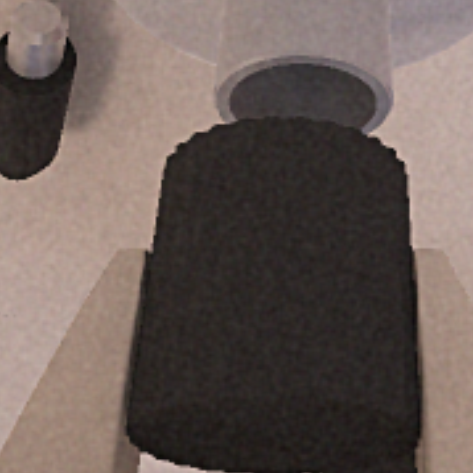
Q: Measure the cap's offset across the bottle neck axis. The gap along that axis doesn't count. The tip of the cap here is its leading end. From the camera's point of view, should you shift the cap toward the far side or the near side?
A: The far side

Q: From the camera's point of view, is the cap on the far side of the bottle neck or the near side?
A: The near side

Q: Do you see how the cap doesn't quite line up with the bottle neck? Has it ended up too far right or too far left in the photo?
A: It's ended up too far left.

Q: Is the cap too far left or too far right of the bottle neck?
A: left

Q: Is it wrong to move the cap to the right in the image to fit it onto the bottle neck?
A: No
